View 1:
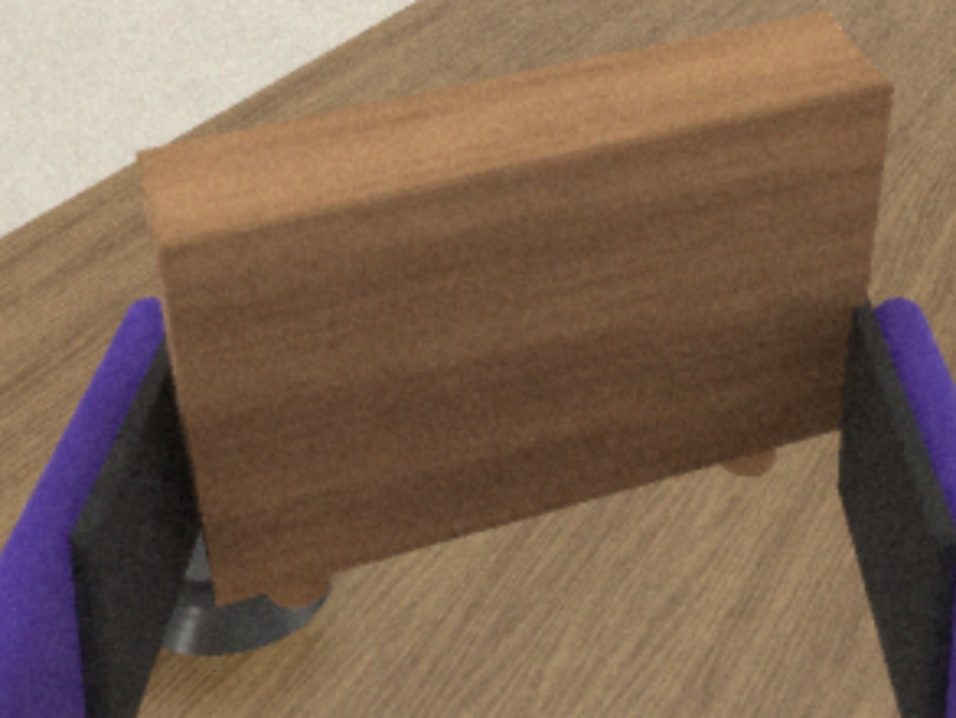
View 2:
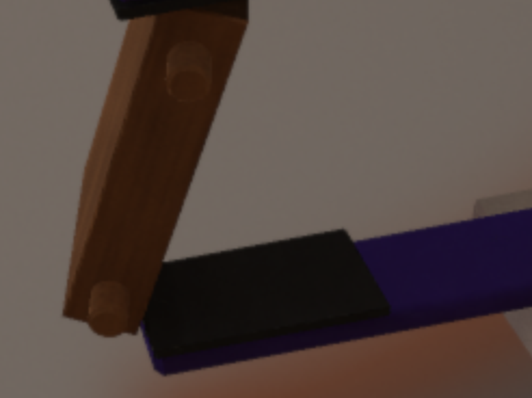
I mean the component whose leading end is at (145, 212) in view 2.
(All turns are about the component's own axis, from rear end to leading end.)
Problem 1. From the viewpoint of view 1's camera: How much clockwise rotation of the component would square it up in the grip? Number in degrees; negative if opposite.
20
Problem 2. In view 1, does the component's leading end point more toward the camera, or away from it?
Away
